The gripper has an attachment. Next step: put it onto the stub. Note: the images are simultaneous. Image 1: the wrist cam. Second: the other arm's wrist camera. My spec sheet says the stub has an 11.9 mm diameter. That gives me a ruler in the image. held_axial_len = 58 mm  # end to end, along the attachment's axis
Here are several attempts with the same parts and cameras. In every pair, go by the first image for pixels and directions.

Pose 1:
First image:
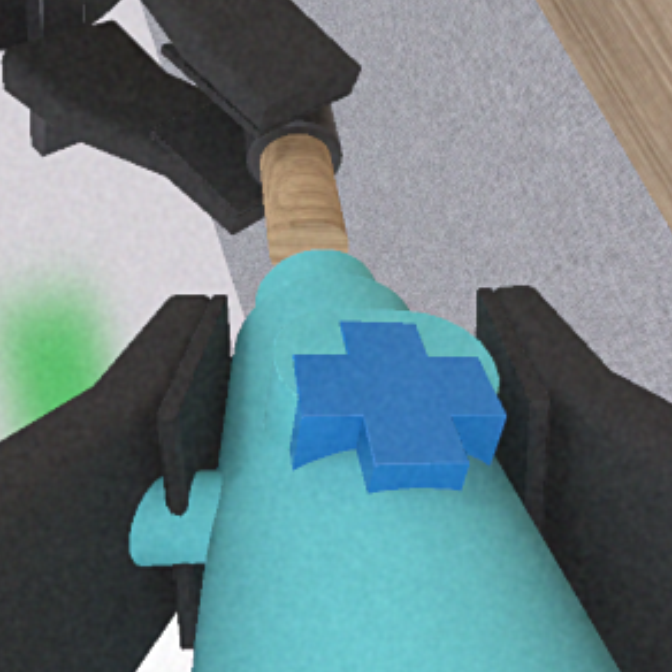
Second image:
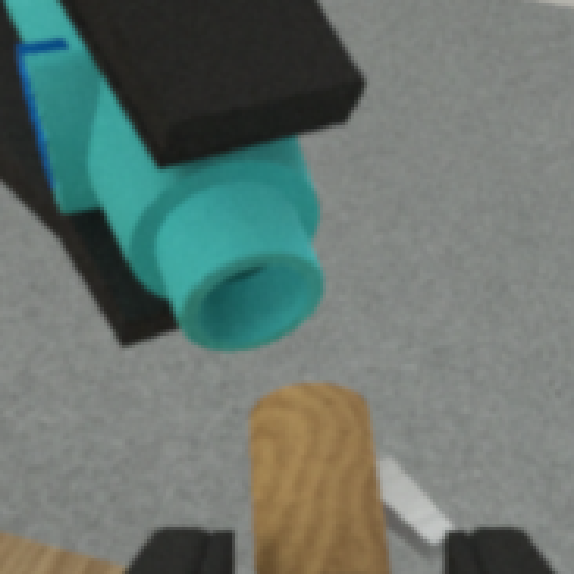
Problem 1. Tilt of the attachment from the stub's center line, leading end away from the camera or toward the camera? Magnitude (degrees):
16° away
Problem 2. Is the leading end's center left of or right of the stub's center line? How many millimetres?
0.0 mm
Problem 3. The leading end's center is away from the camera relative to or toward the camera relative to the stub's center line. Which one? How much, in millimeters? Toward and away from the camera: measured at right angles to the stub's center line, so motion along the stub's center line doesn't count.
5.1 mm toward
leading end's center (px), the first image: (317, 300)
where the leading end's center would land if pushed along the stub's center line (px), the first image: (305, 226)

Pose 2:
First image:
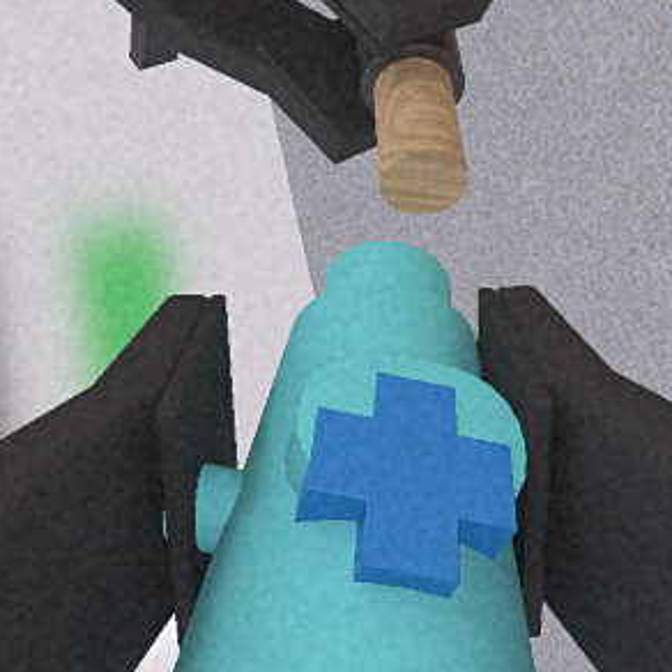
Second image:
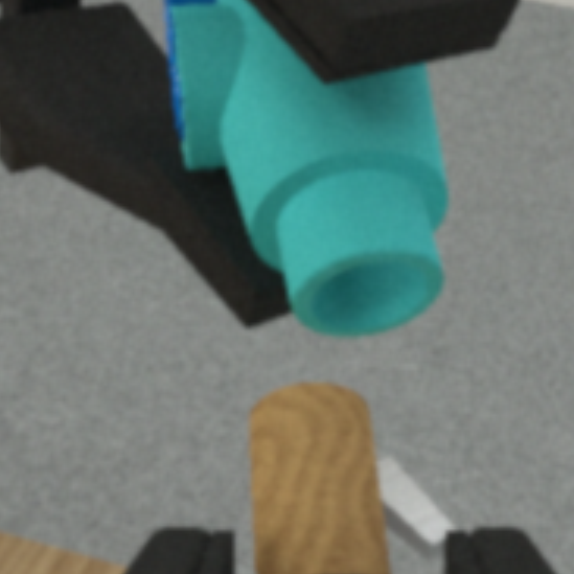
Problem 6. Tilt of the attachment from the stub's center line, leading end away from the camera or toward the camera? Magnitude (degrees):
9° away
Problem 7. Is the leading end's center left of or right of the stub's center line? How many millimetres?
6.0 mm left
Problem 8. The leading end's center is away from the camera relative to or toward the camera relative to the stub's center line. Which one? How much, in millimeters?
5.2 mm away
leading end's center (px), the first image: (387, 285)
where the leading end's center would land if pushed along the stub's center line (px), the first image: (383, 214)

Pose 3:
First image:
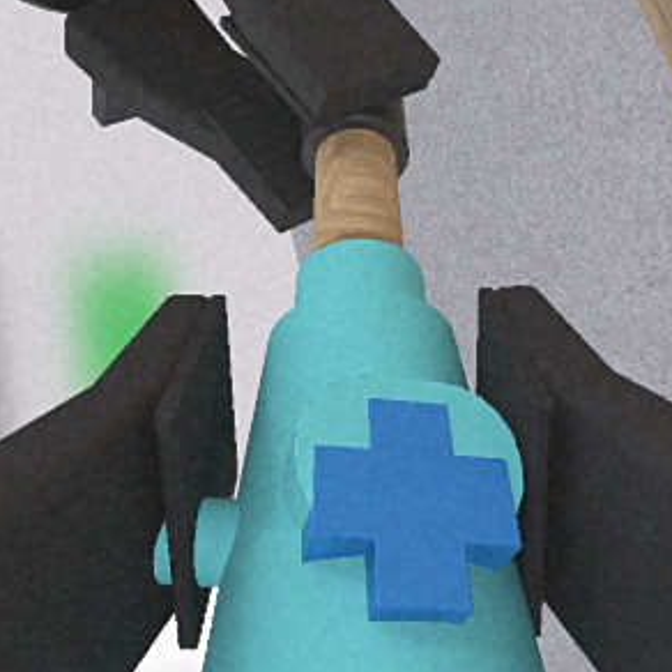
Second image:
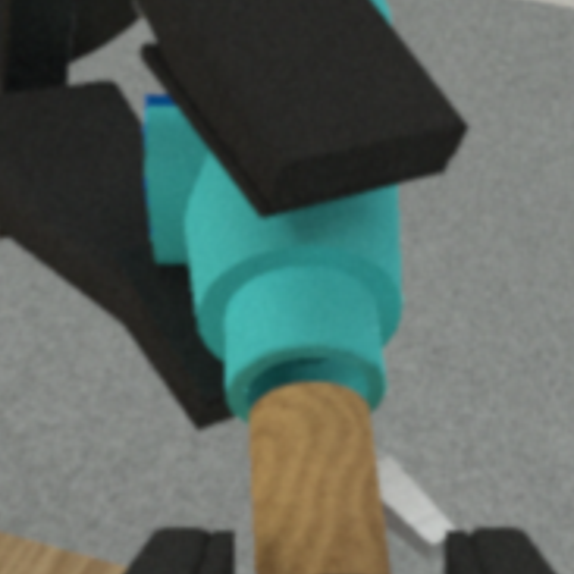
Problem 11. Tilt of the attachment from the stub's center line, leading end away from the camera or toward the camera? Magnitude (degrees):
0°
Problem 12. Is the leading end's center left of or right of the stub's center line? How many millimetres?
0.0 mm
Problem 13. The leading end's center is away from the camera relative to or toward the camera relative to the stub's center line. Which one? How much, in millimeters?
0.0 mm
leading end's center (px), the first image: (359, 280)
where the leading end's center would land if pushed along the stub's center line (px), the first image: (359, 263)

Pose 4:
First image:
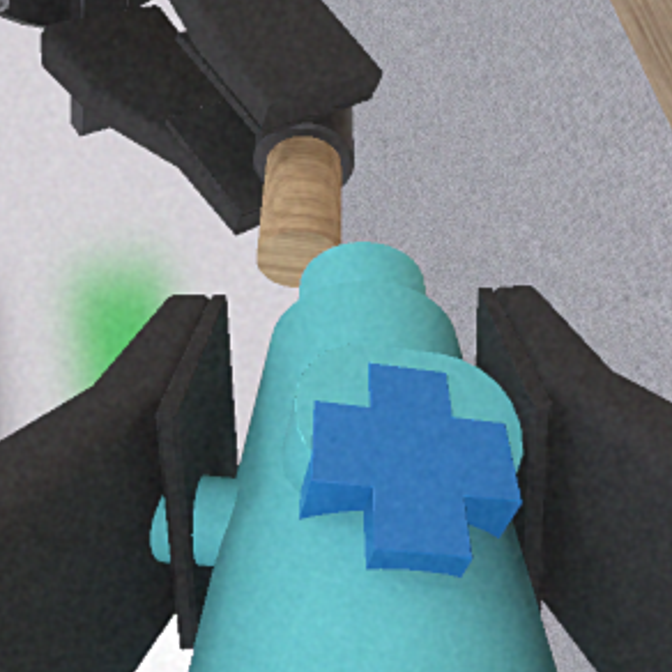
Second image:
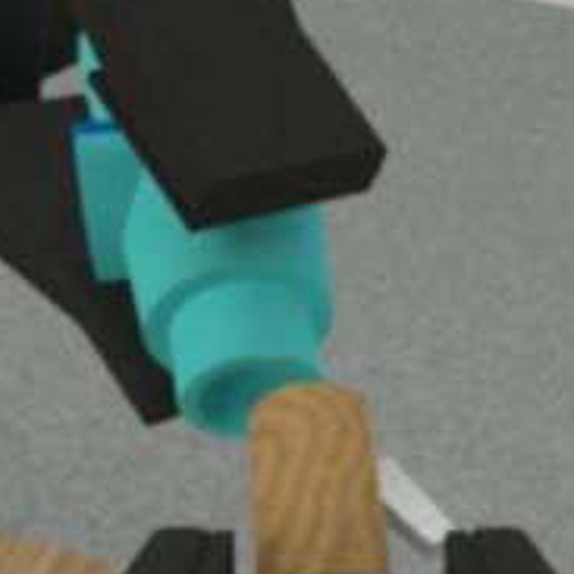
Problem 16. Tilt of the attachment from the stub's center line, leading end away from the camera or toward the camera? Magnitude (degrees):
6° away
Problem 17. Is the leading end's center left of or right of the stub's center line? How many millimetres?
8.4 mm right
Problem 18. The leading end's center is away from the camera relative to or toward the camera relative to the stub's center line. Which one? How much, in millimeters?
3.8 mm toward
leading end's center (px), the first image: (362, 287)
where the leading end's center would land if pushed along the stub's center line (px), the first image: (360, 242)

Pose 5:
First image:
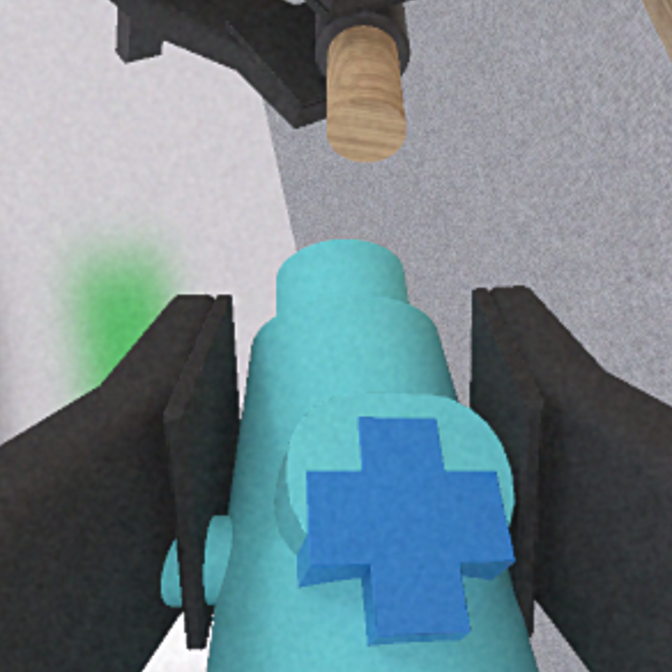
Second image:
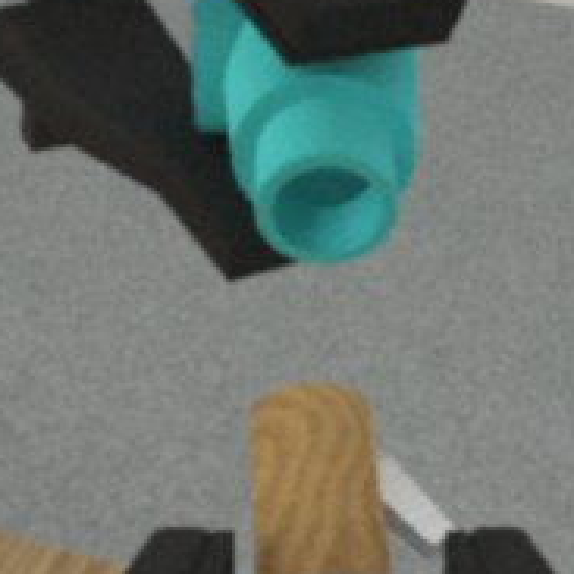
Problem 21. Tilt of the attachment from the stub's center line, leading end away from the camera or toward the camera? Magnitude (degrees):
4° toward
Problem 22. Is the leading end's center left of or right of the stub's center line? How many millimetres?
4.1 mm left
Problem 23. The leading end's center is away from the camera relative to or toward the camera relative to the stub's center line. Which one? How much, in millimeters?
2.7 mm away
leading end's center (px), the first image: (340, 277)
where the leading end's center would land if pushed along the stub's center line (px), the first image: (339, 147)
